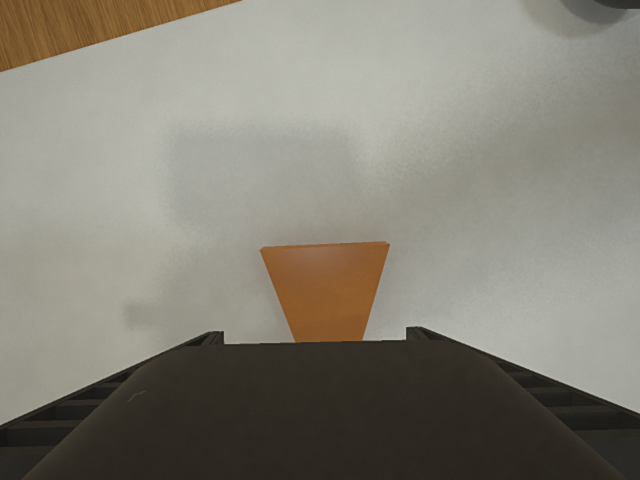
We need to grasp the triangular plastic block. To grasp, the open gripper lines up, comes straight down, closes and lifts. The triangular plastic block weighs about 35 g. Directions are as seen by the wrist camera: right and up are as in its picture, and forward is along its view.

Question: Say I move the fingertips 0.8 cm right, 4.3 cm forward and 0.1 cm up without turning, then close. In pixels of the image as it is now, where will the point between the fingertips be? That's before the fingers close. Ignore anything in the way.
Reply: (331, 312)

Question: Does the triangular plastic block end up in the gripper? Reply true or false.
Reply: true

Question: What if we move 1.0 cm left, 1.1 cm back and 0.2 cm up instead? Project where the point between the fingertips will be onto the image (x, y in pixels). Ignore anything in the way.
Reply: (287, 338)
